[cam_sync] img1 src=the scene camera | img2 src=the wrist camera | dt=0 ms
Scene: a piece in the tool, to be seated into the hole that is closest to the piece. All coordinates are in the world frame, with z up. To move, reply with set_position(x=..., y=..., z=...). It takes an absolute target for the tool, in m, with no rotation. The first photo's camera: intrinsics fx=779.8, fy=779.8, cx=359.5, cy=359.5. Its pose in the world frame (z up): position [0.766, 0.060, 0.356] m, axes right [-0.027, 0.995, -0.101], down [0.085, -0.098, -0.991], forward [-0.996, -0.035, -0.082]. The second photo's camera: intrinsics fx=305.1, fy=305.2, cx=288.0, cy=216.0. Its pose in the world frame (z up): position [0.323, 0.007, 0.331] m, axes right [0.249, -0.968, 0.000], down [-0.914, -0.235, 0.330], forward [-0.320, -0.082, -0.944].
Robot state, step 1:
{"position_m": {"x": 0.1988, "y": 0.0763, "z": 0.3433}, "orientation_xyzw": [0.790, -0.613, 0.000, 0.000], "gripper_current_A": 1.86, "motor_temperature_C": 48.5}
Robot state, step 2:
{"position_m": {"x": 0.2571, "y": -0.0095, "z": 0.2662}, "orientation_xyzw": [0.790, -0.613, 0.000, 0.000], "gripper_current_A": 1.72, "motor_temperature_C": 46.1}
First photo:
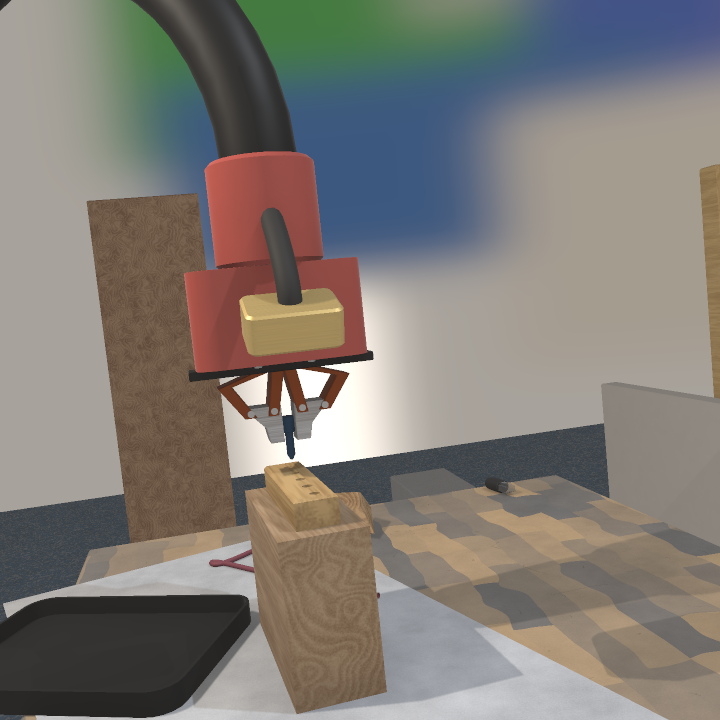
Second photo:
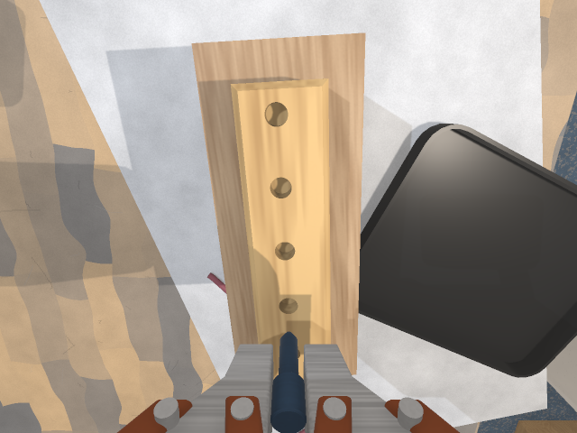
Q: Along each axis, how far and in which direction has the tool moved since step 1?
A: {"x": 0.0583, "y": -0.0858, "z": -0.0771}

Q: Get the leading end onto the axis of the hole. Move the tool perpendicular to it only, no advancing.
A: set_position(x=0.2611, y=-0.0084, z=0.2662)

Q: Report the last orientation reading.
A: [0.790, -0.613, 0.000, 0.000]
